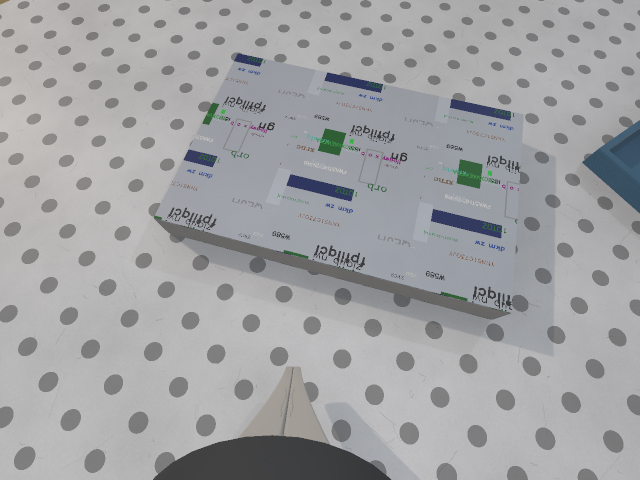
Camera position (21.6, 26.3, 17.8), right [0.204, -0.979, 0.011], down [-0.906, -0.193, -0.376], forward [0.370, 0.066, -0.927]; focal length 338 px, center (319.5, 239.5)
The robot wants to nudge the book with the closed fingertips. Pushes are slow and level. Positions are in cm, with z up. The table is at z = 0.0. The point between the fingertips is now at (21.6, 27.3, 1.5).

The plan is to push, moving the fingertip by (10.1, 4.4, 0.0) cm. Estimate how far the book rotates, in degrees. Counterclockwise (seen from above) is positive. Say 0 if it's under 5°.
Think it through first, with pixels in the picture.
The push goes from (293, 371) to (260, 167).
In the picture, it goes mostly up.
The center of mass is at (350, 172). Projected to the push's height, it's at (351, 167).
The push's line passes left of the center of mass.
Pushing up, left of the center of mass, turns it clockwise.
Answer: -26

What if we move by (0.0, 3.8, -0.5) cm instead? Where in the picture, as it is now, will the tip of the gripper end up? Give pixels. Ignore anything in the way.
(214, 353)
